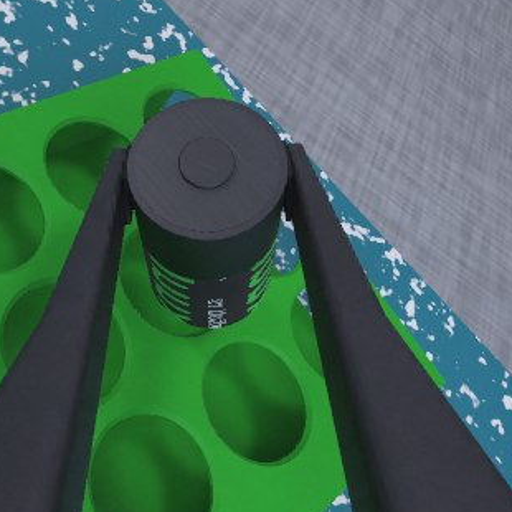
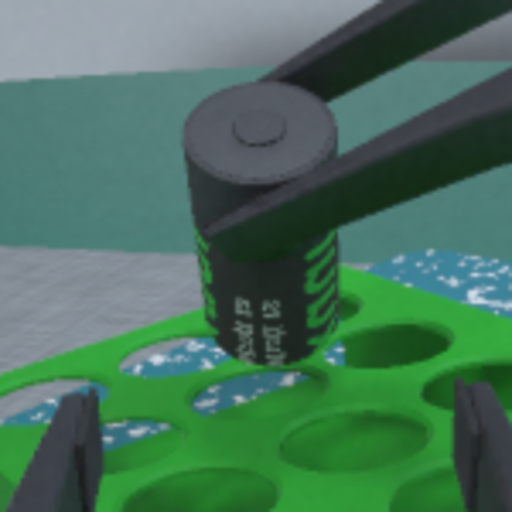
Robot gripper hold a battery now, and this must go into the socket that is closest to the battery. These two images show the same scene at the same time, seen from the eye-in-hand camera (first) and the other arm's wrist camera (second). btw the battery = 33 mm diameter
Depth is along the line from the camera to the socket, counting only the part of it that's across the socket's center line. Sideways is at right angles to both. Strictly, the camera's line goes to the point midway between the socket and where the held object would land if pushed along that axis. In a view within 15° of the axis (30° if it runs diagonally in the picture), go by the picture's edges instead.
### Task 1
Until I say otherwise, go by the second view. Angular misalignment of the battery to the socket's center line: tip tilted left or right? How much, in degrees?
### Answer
2° left

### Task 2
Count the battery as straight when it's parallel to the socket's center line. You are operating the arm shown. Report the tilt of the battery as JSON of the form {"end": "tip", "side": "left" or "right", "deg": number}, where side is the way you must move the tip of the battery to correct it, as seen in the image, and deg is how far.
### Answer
{"end": "tip", "side": "right", "deg": 2}

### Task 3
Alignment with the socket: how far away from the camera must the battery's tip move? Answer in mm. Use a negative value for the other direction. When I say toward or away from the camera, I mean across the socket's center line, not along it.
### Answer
+1

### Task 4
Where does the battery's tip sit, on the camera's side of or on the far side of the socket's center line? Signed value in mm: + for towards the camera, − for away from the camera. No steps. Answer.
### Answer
+1

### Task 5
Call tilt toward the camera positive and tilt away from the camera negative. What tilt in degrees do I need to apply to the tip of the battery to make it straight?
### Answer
+31°

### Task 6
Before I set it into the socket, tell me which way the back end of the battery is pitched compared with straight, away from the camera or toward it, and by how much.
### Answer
Toward the camera by 31°

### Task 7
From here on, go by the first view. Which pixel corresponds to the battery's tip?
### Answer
[209, 269]

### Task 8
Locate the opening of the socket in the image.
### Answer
[175, 277]

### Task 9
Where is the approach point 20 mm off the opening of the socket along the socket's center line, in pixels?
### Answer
[209, 248]

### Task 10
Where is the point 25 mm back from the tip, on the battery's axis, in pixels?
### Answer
[208, 233]

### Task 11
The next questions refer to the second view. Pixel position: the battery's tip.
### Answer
[272, 314]

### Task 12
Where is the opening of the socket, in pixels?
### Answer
[257, 389]

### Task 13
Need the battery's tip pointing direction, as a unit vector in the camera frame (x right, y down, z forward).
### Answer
[0.10, 0.58, 0.81]

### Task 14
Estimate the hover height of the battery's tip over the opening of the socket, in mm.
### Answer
19

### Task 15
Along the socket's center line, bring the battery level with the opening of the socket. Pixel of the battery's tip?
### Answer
[281, 386]

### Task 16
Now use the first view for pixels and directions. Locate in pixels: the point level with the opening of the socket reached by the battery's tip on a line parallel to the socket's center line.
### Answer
[176, 296]
